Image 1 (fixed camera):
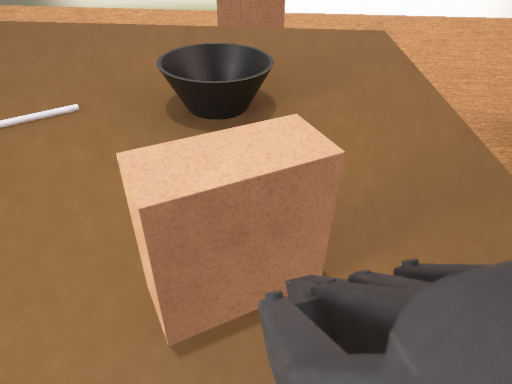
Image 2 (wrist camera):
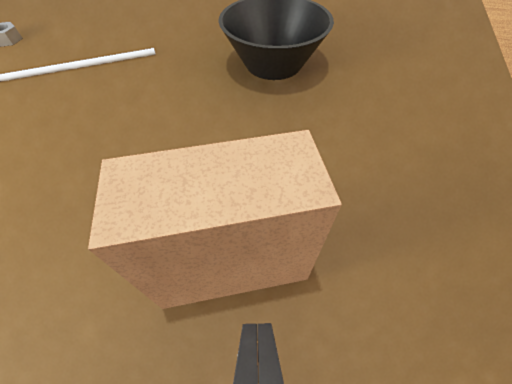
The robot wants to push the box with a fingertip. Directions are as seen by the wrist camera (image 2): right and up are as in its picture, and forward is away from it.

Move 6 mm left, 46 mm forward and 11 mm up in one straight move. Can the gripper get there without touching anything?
No

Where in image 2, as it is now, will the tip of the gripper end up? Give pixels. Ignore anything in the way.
(245, 271)

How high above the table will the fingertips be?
13 mm
